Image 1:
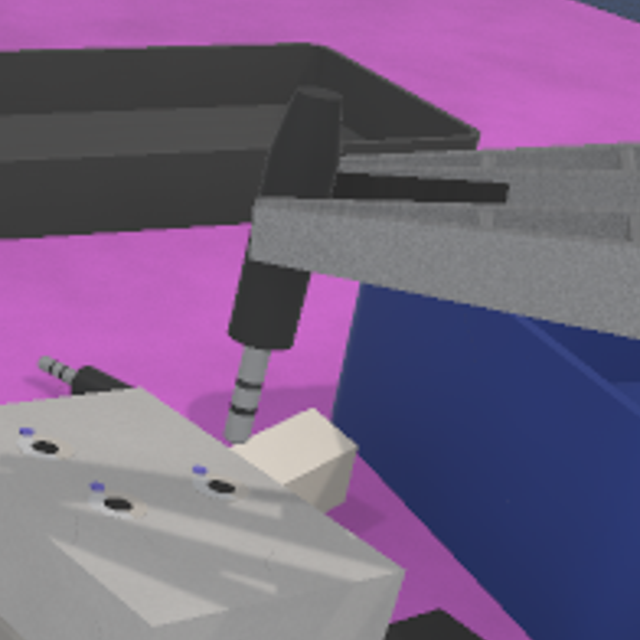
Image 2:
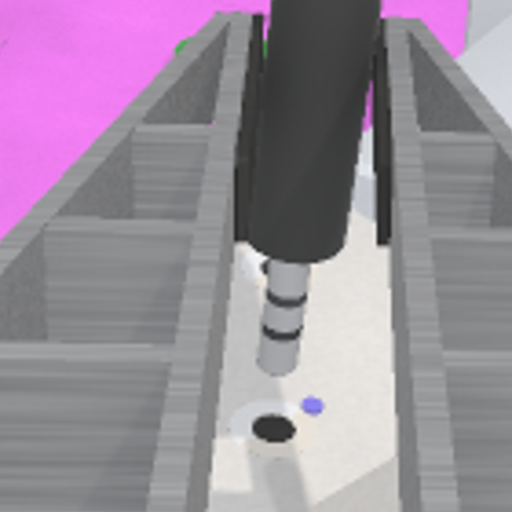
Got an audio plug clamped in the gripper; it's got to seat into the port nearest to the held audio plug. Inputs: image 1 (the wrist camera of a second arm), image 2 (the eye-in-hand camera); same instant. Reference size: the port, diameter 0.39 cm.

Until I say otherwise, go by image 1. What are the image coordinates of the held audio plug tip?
(235, 440)
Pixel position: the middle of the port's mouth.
(220, 487)
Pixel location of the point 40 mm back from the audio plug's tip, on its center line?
(312, 122)
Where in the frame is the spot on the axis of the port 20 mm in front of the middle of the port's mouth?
(255, 344)
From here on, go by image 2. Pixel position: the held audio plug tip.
(276, 368)
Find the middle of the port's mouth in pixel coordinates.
(273, 428)
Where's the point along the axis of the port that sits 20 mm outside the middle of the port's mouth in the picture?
(299, 242)
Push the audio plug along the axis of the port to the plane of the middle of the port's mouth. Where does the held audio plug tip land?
(267, 431)
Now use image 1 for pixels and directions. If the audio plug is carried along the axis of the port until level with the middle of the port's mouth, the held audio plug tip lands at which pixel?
(223, 489)
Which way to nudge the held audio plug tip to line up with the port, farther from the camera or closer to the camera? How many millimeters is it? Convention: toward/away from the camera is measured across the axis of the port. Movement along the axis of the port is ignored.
farther, 1 mm
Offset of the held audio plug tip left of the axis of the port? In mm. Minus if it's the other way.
0
